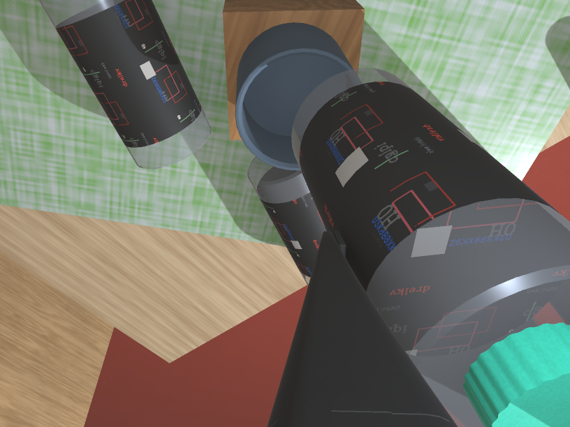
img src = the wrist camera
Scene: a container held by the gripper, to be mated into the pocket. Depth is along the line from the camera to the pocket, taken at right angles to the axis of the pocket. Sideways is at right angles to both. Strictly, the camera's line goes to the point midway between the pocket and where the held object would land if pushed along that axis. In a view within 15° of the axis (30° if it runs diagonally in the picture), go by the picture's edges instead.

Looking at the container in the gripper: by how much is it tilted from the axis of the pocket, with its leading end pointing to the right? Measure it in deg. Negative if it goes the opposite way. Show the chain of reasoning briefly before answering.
Leading end at (353, 129)
50 mm back along its center line: (391, 182)
If it were straight, that would be at (378, 183)
The difference has a component of 13.6 px to the right
At about 2.53 px/mm, that's 13.6 / 2.53 = 5.4 mm
Its back end leans asin(5.4 / 50) = 6° that way, so its leading end points to the left
Answer: -6
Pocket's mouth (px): (300, 114)
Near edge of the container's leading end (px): (337, 76)
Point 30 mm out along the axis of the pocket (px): (306, 137)
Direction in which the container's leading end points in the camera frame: [-0.14, -0.54, 0.83]
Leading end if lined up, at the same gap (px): (308, 145)
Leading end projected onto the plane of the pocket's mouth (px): (340, 100)
